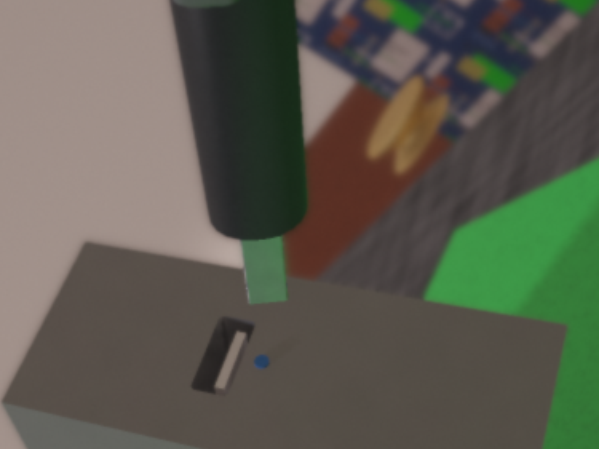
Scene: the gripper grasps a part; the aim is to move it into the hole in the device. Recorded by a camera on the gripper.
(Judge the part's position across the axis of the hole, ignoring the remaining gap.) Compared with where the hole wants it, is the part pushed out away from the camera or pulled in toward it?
Pulled in

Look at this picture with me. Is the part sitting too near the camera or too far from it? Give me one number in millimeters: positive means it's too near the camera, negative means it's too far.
+3.4 mm

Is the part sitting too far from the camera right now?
No

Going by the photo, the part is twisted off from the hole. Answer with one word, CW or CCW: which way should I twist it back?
CW

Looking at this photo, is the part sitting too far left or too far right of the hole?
It's sitting too far right.
